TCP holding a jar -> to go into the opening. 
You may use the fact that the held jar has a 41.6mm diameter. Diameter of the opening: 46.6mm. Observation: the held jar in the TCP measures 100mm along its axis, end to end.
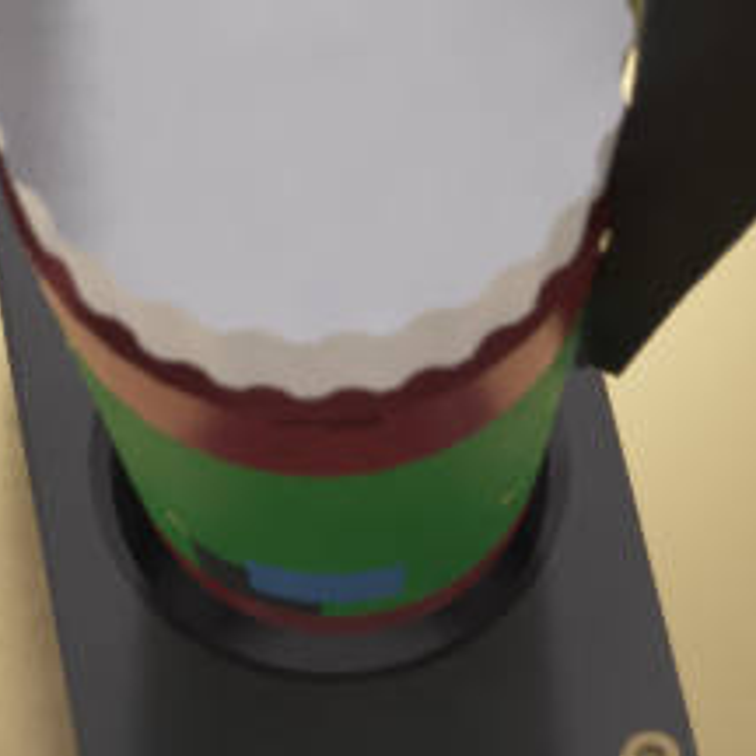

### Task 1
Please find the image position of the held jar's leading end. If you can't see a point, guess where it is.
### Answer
(336, 438)

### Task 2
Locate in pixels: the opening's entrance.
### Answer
(331, 457)

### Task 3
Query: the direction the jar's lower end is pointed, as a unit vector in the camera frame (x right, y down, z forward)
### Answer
[-0.08, 0.08, 0.99]

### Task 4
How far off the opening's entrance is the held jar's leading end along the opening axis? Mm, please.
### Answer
5 mm

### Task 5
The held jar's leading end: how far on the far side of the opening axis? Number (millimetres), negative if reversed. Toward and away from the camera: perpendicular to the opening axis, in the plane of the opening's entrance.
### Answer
0

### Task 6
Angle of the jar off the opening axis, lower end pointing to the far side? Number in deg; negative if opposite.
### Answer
11.2

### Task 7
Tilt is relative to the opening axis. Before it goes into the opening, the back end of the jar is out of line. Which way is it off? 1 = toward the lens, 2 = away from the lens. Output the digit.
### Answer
1

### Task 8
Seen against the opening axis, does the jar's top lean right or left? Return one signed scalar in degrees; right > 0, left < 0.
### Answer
-0.8
